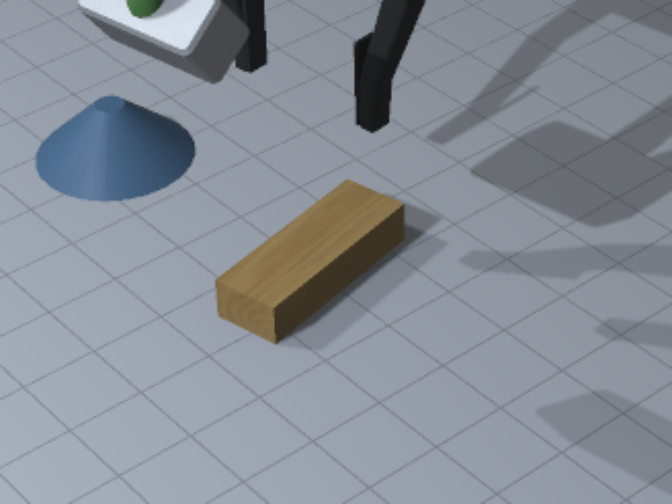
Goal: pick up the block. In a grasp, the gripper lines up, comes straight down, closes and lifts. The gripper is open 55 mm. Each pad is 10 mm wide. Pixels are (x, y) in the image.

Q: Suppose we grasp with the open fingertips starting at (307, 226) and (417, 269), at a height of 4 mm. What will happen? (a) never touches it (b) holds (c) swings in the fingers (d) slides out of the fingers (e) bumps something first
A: b
